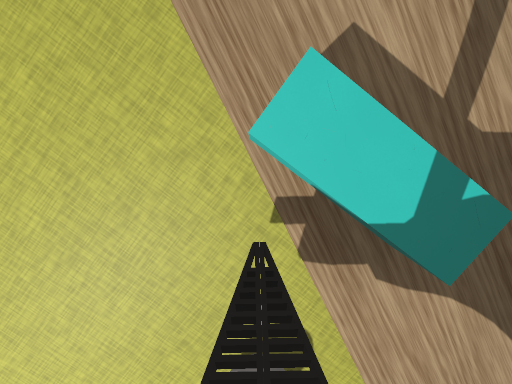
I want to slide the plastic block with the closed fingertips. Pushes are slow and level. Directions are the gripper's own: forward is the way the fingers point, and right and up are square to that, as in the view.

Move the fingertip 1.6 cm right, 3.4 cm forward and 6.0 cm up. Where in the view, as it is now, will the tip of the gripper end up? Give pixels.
(288, 112)

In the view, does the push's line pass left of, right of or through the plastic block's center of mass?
Left of it

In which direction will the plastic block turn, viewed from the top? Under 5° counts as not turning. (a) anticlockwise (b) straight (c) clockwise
c
